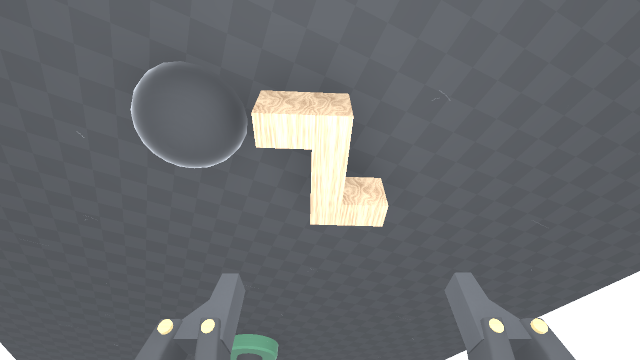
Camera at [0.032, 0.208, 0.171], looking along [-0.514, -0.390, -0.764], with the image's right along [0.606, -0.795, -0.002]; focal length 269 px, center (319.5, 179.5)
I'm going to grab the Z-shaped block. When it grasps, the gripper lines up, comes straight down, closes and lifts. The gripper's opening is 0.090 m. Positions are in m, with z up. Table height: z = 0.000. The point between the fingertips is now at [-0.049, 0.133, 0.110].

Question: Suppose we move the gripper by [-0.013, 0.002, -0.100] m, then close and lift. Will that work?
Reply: Yes
